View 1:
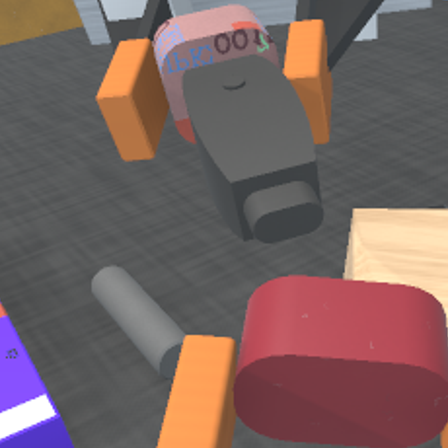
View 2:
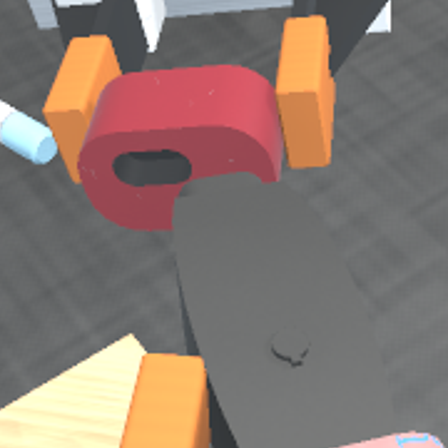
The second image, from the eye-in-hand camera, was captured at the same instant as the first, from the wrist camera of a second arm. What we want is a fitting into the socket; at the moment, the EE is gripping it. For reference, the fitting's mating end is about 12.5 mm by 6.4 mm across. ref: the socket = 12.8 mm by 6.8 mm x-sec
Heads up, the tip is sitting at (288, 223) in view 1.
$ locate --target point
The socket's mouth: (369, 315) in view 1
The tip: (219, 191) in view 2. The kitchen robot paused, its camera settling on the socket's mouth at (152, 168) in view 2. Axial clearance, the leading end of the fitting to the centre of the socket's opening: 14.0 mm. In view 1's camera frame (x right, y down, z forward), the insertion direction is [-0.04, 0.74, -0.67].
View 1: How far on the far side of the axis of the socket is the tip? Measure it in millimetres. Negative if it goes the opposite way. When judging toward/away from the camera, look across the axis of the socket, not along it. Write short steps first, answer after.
View 1: tip at (288, 223), socket at (369, 315)
View 2: tip at (219, 191), socket at (152, 168)
Let g be the gap along the axis, d the offset away from view 1's camera, and s the offset to the right in view 1
s ≈ -13.9 mm
In view 1 it looks 15.1 mm out along the axis: 0.7 g - 0.71 d - 0.06 s = 15.1
In view 2 it looks 0.4 mm out along the axis: 0.65 g + 0.68 d + 0.33 s = 0.4
Solving: g = 14.1 mm, d = -6.2 mm
Answer: -6.2
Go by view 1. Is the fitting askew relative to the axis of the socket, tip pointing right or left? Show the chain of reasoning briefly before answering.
Tip at (288, 223)
50 mm back along its center line: (228, 93)
If it were straight, that would be at (308, 78)
The difference has a component of 78.9 px left
At about 4.71 px/mm, that's 78.9 / 4.71 = 16.8 mm
Its rear end leans asin(16.8 / 50) = 20° that way, so its tip points right
Answer: right
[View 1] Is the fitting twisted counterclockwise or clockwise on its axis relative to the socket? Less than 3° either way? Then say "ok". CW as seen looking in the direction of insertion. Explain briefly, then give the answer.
Across its tip, its midline runs from (254, 232) to (322, 214)
Matched to the socket, that would run from (254, 227) to (322, 219)
So it's rolled about 10° clockwise
Answer: clockwise
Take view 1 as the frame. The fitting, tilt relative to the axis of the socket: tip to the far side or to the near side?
near side
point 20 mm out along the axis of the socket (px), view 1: (369, 236)
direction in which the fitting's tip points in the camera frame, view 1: [0.30, 0.67, -0.68]
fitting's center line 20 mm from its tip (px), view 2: (255, 292)
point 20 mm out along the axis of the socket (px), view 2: (129, 256)
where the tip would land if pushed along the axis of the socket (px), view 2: (231, 131)
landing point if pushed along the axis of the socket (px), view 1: (281, 280)
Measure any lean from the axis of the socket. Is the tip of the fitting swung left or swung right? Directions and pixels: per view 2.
It's swung left.
